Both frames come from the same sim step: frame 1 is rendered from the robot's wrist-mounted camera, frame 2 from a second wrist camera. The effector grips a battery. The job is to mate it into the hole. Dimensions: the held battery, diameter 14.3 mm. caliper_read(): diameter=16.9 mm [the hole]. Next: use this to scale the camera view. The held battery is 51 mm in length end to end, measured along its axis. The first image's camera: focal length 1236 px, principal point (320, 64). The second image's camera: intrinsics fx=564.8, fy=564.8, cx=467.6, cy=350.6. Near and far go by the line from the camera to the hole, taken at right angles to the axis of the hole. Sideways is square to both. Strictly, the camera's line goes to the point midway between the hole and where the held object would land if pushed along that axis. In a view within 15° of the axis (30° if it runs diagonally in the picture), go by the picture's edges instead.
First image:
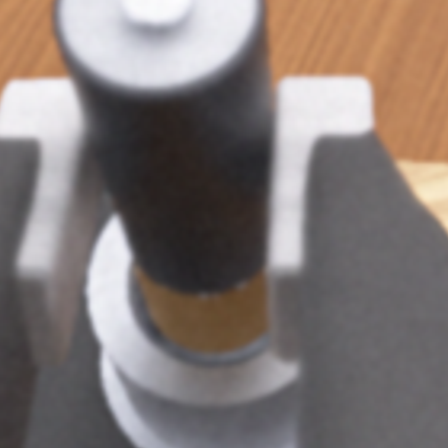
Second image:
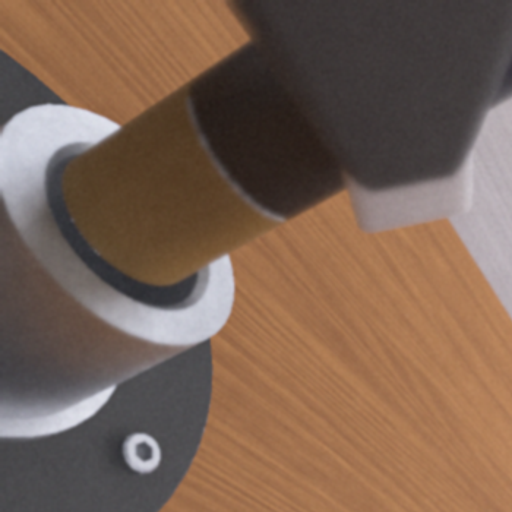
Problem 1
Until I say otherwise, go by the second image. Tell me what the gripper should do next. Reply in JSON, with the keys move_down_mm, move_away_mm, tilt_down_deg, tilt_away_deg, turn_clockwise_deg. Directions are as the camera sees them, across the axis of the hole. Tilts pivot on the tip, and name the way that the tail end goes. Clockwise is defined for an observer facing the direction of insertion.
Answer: {"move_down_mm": 0.8, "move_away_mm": 0.6, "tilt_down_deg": 0, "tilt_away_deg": 0, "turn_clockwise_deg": 0}
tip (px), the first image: (216, 286)
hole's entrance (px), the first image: (217, 277)
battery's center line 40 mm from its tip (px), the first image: (174, 81)
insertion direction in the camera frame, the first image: [0.01, 0.53, 0.85]
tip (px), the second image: (130, 222)
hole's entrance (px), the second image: (138, 227)
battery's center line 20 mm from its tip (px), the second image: (289, 126)
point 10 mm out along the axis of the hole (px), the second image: (212, 183)
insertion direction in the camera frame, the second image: [-0.89, 0.38, 0.26]
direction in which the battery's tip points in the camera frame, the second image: [-0.89, 0.38, 0.26]
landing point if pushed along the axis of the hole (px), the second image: (129, 222)
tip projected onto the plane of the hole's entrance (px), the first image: (216, 286)
